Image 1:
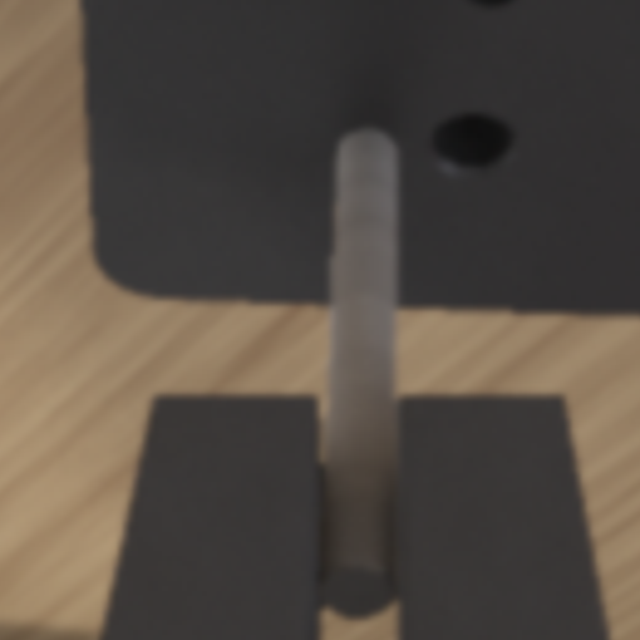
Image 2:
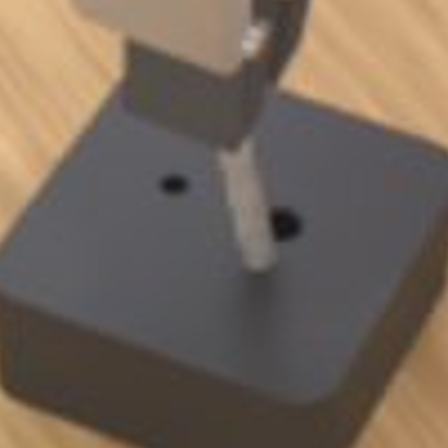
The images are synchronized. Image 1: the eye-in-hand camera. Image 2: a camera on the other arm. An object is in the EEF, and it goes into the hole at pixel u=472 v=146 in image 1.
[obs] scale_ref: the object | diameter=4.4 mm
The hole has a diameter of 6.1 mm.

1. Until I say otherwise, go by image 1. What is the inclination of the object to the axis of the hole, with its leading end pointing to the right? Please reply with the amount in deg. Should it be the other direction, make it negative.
0
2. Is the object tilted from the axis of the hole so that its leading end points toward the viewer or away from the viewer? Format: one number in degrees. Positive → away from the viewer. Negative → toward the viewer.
12
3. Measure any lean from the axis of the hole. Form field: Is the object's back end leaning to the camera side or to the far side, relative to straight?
The back end leans 12° to the camera side.
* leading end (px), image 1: (367, 153)
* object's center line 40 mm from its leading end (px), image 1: (357, 589)
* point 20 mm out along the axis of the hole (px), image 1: (483, 375)
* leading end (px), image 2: (260, 258)
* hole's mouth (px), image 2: (280, 223)
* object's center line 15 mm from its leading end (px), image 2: (240, 175)
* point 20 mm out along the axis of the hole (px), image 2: (285, 116)
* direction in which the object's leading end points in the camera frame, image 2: [0.15, 0.61, 0.78]
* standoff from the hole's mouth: 0.06 cm
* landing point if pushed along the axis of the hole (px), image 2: (260, 261)
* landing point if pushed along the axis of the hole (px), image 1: (367, 147)
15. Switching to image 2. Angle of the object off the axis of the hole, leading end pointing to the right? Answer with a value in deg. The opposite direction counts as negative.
12
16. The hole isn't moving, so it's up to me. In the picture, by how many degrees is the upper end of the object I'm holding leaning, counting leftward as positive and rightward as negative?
12°
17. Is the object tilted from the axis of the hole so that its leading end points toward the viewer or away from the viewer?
toward
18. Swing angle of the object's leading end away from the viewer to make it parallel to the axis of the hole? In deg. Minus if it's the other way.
4
